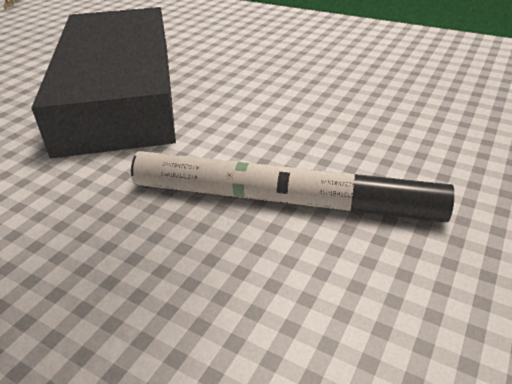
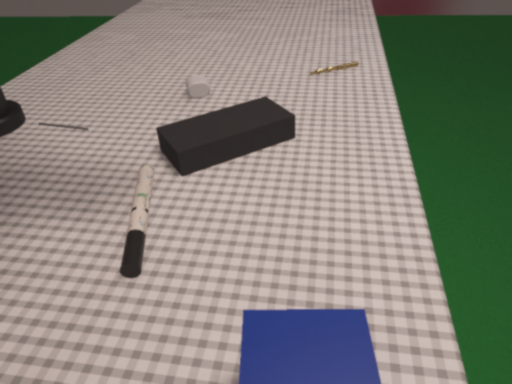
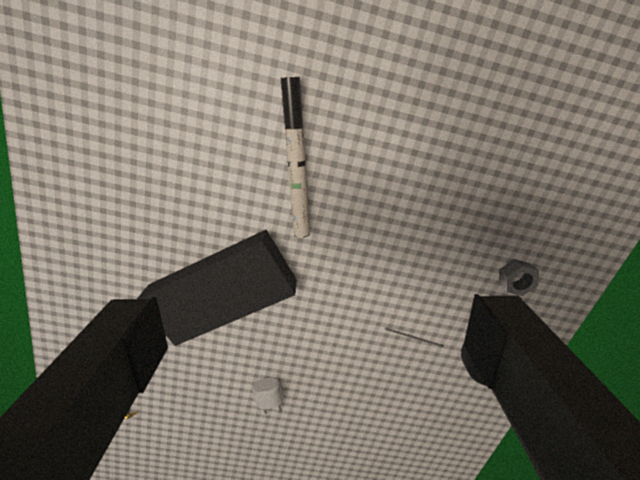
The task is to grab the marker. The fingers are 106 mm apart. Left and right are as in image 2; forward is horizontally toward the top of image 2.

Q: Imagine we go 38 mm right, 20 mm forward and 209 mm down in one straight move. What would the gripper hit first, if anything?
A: Nothing
